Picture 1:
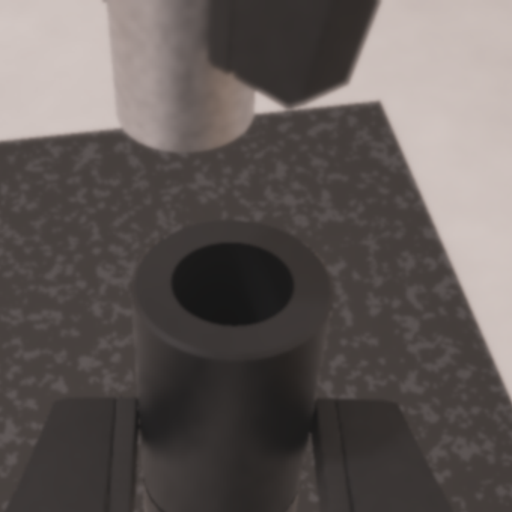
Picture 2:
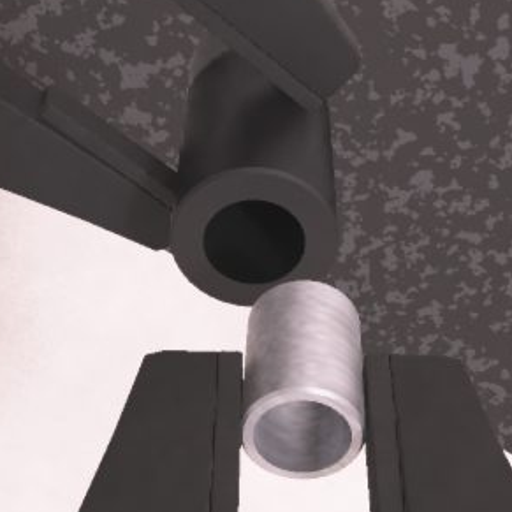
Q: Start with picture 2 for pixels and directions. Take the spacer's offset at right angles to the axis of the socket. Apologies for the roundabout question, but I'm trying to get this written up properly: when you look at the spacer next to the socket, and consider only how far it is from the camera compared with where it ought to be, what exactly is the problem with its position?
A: It's too close to the camera
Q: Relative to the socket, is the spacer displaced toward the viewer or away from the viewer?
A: Toward the viewer
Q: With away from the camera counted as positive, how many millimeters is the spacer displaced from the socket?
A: -1.1 mm
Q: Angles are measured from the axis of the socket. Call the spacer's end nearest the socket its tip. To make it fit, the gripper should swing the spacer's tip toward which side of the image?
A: Left
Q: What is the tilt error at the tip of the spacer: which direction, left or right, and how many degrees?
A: Right, 2°
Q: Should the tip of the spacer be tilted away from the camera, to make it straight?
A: No
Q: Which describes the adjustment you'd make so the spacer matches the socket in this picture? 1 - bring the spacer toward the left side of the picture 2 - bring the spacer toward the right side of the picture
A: 1
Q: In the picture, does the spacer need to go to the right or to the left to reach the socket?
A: It needs to go to the left.
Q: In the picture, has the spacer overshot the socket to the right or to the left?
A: It has overshot to the right.
